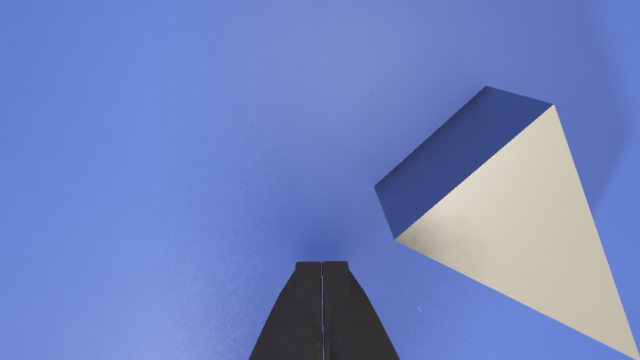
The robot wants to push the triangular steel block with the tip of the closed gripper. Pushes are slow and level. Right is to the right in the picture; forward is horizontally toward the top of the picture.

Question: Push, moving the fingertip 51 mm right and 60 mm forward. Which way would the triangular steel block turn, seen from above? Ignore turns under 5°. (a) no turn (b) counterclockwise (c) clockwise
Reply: c

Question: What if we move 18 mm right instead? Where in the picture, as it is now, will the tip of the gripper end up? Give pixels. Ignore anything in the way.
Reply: (370, 268)

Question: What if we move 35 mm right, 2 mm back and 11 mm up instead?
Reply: (421, 289)

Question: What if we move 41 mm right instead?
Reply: (430, 268)
